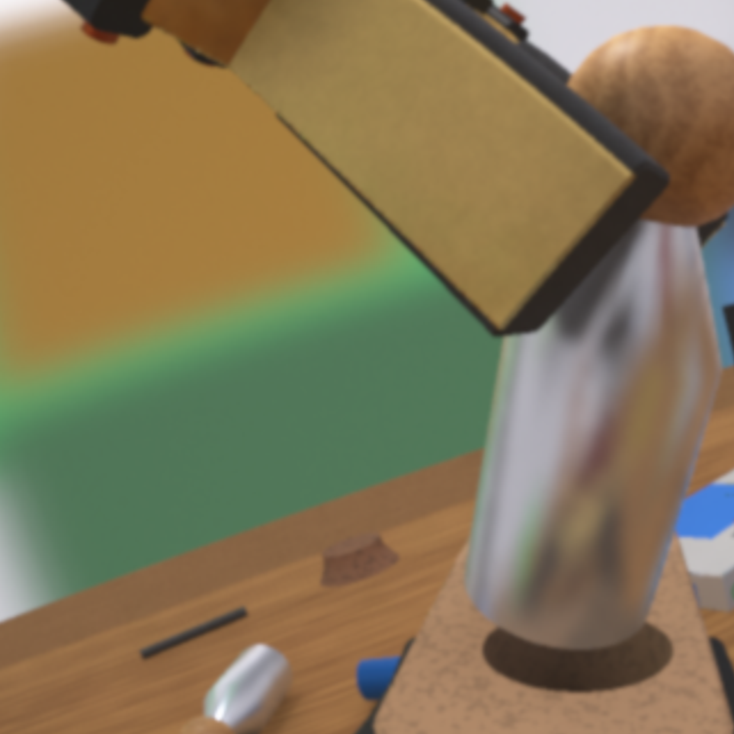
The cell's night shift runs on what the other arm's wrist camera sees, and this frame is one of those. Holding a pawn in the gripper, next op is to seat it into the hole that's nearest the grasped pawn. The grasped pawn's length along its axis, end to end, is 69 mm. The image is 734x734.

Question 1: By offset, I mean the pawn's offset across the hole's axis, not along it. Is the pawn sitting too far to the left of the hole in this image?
Yes
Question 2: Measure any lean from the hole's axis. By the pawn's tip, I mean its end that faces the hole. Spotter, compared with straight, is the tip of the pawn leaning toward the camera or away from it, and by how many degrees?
Away from the camera, 13°
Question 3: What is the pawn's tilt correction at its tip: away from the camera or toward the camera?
The tip needs 13° toward the camera.
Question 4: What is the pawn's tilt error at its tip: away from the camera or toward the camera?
The tip is off by 13° away from the camera.
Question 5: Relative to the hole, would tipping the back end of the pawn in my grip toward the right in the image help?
No
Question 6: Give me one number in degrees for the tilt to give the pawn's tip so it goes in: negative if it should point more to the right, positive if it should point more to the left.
-11°
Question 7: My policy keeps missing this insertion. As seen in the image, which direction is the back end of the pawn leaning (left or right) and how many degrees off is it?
Right, 11 degrees
